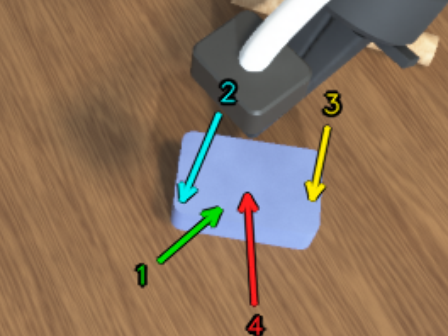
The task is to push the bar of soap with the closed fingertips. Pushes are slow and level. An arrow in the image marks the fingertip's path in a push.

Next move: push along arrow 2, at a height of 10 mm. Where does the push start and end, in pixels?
From (218, 114) to (182, 199)

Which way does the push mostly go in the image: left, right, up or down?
down

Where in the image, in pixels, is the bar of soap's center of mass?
(246, 189)

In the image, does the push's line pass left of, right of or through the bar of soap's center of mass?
Left of it

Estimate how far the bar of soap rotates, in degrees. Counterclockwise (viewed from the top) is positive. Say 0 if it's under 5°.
41
